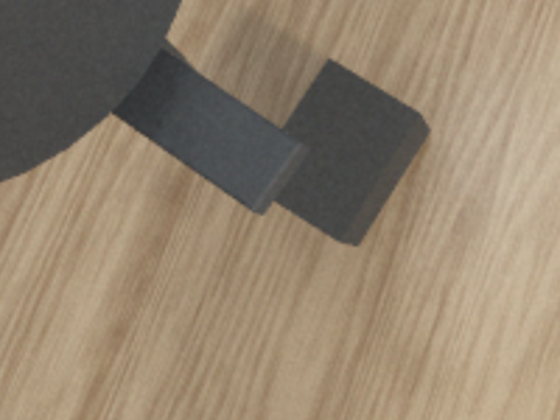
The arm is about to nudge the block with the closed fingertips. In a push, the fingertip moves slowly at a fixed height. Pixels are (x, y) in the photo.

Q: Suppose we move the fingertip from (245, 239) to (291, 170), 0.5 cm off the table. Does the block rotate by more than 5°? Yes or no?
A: Yes
